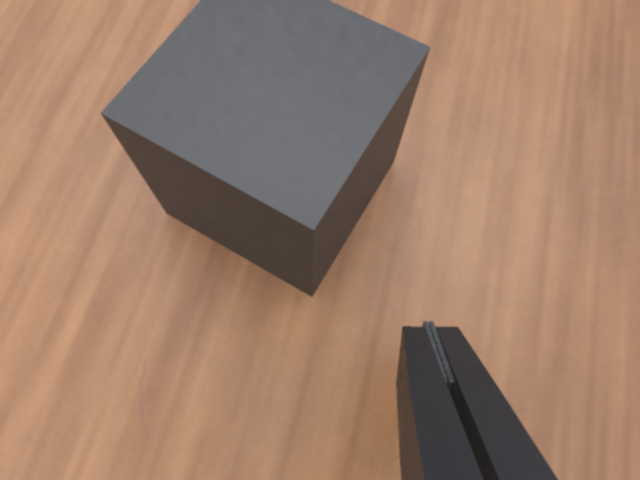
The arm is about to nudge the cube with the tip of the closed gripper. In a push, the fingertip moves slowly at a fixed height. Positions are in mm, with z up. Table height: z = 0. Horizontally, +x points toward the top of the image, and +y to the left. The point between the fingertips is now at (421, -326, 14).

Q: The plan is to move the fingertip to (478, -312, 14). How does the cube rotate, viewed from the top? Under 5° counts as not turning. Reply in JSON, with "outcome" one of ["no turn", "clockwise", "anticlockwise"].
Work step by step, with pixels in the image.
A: The push goes from (424, 349) to (342, 96).
In the image, it goes mostly up.
The center of mass is at (278, 142). Projected to the push's height, it's at (280, 158).
The push's line passes right of the center of mass.
Pushing up, right of the center of mass, turns it counterclockwise.
Answer: {"outcome": "anticlockwise"}

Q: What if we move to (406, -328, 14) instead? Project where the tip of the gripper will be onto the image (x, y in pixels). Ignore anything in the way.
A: (439, 431)
